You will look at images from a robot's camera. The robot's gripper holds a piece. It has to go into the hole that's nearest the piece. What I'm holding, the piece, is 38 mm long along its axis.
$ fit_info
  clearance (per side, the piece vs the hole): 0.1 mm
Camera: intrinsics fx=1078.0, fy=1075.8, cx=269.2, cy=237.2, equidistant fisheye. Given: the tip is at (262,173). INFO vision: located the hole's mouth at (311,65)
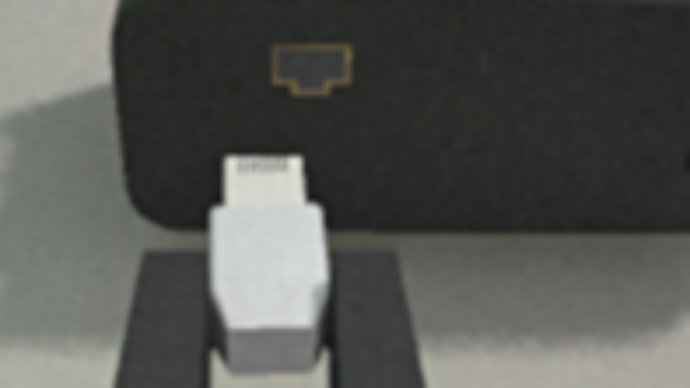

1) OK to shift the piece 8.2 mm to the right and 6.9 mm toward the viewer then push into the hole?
No. Tilt the piece's rear end 2° to the left and 2° away from the viewer, pivoting on its tip. Then make that move, and slide it straight in.
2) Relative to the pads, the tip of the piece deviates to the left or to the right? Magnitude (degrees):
2° left
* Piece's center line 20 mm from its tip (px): (267,260)
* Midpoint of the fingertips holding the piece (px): (269,299)
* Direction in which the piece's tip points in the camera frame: [-0.04, -0.67, 0.74]
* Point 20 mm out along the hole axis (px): (315,140)
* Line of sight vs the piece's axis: 38°
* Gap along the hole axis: 19.3 mm
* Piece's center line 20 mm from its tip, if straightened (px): (262,263)
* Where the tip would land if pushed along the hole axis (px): (263,99)
